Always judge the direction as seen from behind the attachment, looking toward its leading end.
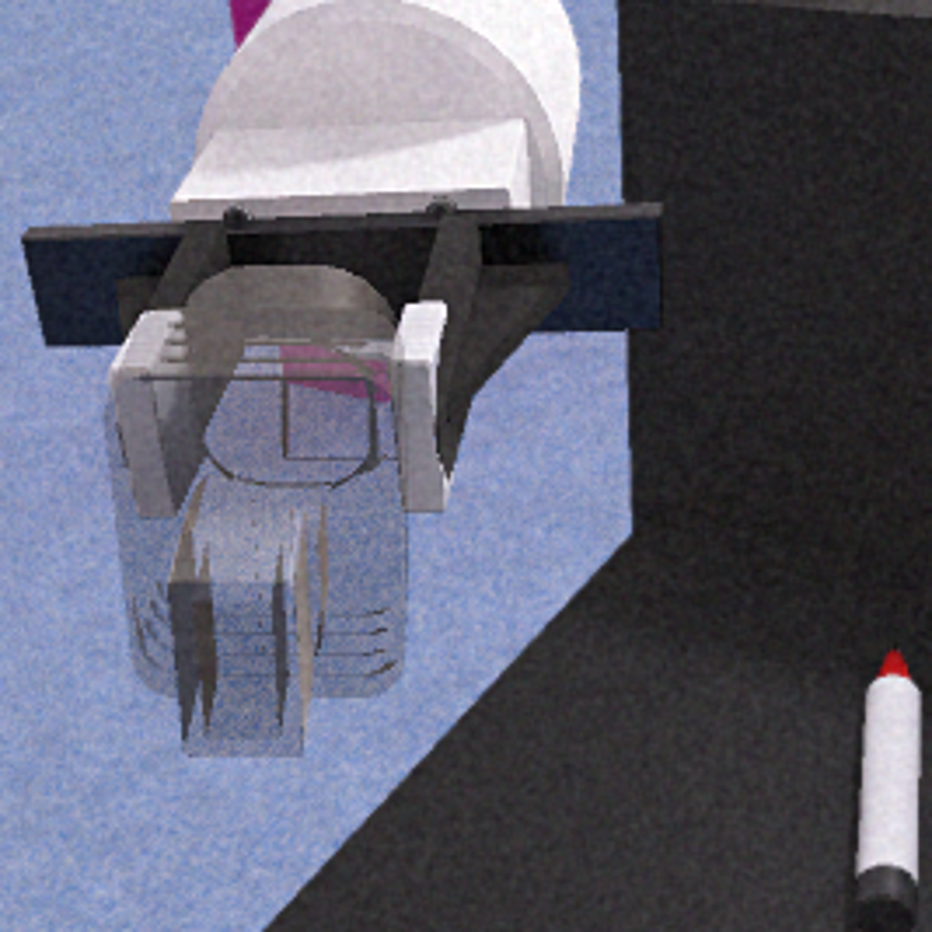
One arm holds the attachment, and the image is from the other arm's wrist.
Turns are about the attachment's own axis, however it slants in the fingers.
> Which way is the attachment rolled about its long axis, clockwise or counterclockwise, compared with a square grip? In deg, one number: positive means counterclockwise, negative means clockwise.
5

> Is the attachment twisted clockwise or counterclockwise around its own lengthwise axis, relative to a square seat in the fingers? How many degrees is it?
5° counterclockwise

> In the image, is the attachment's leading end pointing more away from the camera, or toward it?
Toward
